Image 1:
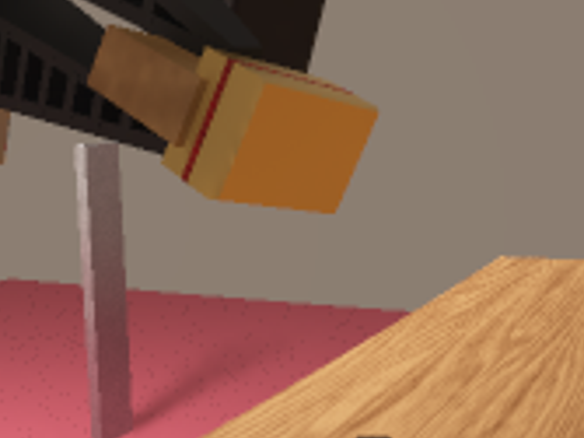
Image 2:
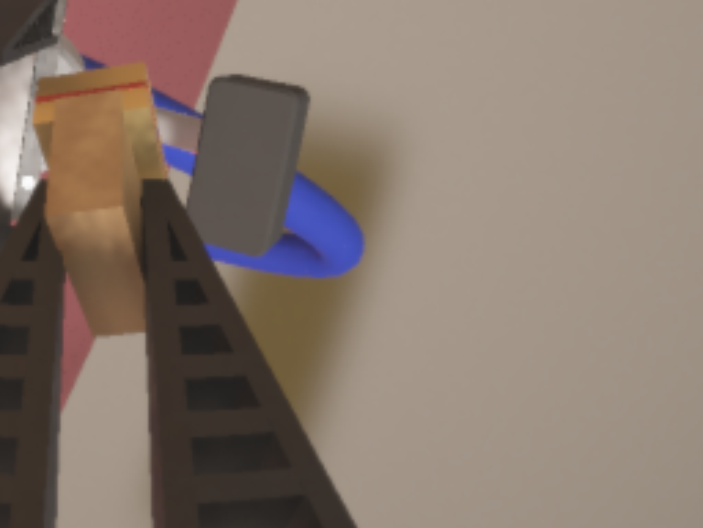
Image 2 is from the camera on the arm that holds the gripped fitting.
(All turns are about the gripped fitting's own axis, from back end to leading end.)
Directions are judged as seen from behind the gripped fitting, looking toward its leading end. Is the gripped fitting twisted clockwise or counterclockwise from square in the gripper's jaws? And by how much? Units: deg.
counterclockwise, 11°
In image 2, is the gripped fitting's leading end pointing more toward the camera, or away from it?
away
